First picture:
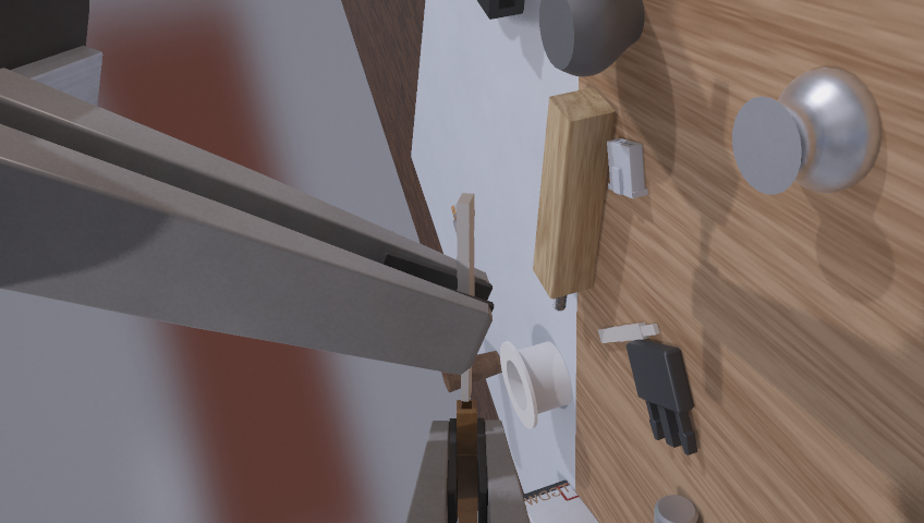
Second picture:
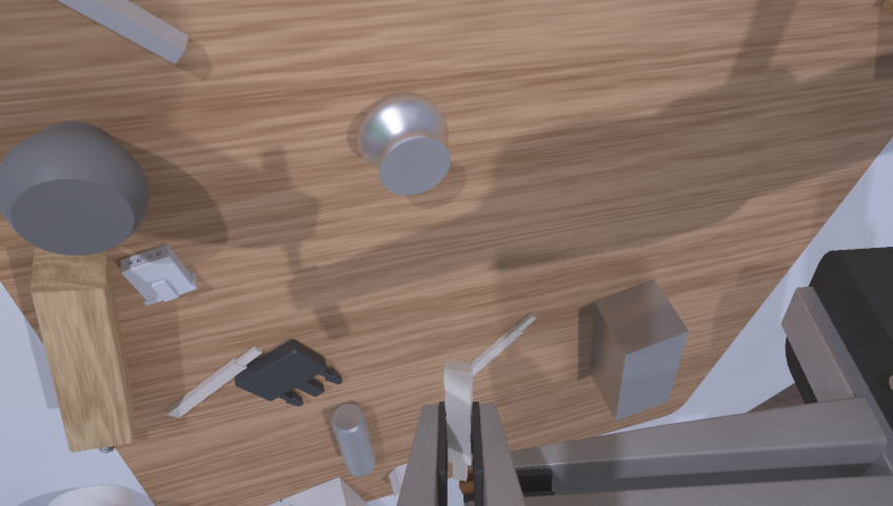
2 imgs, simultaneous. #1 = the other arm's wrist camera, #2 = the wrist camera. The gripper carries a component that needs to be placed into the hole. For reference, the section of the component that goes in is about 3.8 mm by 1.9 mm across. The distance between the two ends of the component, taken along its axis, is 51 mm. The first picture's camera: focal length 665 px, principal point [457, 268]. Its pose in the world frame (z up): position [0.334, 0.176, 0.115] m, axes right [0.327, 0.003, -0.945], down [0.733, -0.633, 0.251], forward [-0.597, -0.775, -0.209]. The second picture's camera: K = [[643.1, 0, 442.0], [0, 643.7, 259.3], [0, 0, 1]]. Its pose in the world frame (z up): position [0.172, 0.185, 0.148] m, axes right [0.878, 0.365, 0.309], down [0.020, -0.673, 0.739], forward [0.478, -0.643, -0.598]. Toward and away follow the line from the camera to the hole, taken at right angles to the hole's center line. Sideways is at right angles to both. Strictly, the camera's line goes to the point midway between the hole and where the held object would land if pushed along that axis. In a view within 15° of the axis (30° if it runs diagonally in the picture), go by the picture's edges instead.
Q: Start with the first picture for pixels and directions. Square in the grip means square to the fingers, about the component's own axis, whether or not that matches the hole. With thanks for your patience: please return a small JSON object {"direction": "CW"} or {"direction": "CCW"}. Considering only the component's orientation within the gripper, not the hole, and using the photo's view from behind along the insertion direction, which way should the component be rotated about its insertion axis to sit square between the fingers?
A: {"direction": "CCW"}
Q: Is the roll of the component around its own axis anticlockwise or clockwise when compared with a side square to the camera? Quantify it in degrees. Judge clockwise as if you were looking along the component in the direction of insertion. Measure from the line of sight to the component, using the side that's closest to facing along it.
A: Can't tell exactly from this view: somewhere between 17° clockwise and 16° anticlockwise. A closer look or another angle would help.
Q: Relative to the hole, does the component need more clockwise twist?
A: No.
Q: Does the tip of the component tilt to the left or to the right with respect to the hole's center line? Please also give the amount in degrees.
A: 0°
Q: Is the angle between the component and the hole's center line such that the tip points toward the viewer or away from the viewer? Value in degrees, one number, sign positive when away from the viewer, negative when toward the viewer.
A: 13
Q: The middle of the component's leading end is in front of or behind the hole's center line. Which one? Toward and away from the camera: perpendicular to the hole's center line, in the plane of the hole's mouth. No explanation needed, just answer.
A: behind
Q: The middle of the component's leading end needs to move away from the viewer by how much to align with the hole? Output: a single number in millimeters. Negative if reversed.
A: -2.6
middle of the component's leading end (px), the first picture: [466, 396]
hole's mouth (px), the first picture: [466, 405]
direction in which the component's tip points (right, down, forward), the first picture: [0.01, 0.89, 0.47]
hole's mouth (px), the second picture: [470, 477]
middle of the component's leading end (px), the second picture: [460, 477]
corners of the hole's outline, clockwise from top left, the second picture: [462, 474], [477, 472], [478, 480], [462, 482]
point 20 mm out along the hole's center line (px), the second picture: [452, 441]
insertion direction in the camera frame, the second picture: [0.25, 0.69, 0.68]
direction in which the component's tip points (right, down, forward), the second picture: [0.03, 0.71, 0.70]
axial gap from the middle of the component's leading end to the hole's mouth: 0.9 mm
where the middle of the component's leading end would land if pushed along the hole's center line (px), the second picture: [461, 478]
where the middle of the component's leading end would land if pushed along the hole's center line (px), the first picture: [466, 400]
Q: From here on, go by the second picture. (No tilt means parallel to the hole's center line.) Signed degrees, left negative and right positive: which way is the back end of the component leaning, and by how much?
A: +12°
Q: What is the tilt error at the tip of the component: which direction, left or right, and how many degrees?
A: Left, 12°
